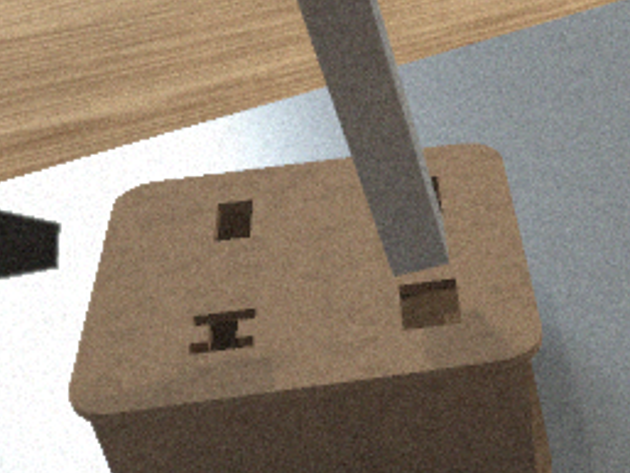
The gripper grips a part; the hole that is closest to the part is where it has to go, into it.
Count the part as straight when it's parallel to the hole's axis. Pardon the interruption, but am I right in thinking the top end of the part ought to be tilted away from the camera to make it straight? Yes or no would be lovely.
Yes
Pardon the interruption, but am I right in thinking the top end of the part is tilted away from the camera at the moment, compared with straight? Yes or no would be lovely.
No
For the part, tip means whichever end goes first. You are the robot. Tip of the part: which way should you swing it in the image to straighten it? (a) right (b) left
b
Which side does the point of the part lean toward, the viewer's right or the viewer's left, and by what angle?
The viewer's right, 7.5°
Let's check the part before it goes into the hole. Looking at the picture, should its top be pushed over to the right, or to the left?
Right
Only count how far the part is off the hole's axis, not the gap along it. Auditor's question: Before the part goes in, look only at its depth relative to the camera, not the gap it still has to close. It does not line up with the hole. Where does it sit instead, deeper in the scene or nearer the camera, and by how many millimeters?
Nearer the camera, 5.9 mm
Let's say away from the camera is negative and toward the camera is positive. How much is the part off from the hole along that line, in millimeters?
+5.9 mm
